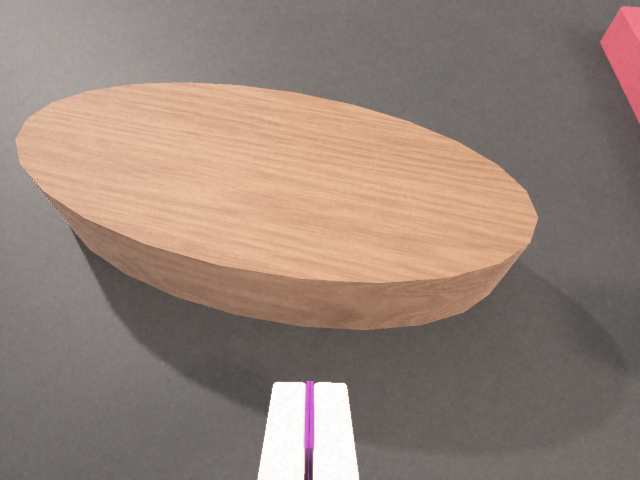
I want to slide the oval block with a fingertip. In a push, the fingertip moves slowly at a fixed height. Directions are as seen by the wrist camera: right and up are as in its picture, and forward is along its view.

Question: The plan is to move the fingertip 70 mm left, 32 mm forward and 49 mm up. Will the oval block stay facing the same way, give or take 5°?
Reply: No
